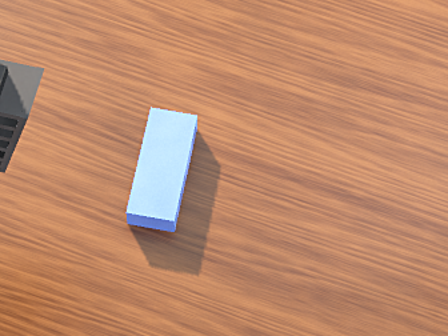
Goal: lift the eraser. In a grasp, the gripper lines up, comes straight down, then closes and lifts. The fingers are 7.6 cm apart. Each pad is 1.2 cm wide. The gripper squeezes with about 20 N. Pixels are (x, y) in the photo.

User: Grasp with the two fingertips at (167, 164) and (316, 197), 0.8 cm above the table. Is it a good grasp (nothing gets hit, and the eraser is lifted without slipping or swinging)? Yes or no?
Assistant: No
